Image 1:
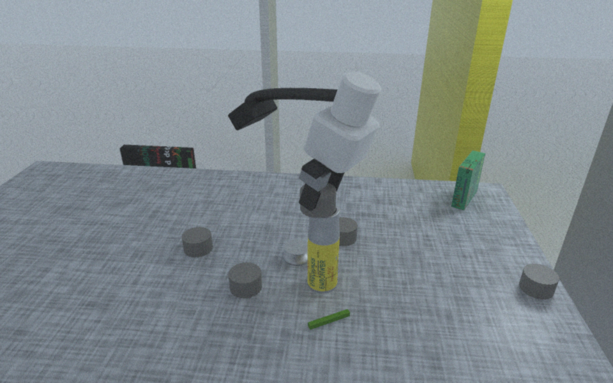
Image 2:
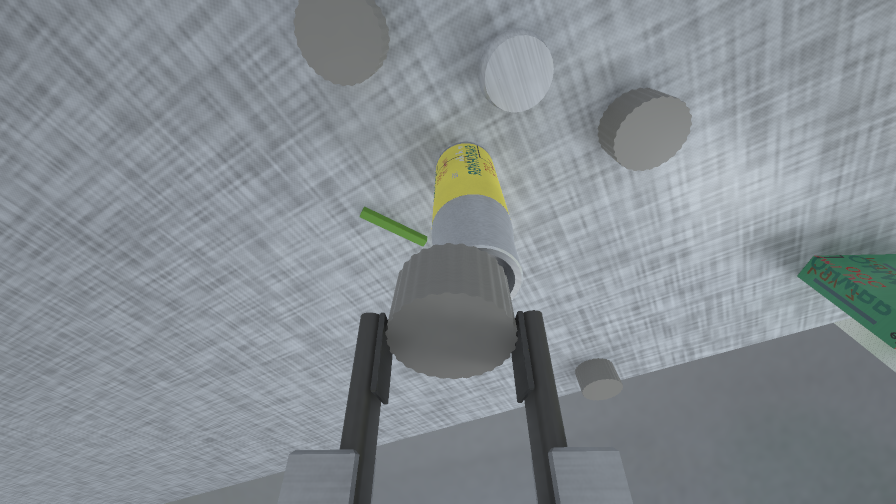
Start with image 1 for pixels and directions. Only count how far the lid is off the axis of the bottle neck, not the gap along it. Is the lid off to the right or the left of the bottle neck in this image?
The left

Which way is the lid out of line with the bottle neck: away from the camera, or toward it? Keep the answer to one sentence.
It is out of line toward the camera.

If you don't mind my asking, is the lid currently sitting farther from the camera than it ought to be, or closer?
closer
